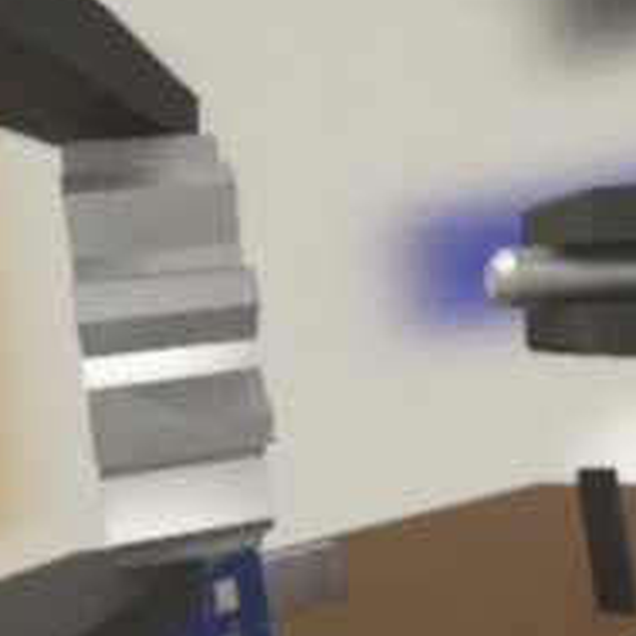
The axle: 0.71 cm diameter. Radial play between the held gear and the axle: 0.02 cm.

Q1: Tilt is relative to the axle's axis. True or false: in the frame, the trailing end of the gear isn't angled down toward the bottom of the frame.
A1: False

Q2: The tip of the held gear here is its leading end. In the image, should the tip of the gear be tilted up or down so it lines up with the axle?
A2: down

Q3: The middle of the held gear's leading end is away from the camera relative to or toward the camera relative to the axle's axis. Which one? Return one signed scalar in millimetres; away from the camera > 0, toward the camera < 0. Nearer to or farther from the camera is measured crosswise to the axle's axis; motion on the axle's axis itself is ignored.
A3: +10

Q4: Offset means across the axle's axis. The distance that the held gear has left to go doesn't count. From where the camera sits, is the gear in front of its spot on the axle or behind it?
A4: behind

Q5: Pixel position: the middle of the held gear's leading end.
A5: [235, 342]

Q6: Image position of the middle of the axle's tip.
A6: [492, 278]

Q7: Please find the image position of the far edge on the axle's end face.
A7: [485, 279]

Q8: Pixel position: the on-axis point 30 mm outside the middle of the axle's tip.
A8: [239, 286]

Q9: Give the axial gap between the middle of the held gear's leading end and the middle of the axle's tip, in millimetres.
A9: 30 mm

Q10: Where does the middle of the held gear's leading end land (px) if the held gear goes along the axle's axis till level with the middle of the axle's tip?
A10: [461, 331]

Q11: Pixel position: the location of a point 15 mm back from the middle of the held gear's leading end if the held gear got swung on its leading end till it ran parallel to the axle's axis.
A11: [108, 348]

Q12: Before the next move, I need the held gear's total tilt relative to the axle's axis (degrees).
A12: 4°

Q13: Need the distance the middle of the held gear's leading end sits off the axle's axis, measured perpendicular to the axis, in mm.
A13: 12 mm
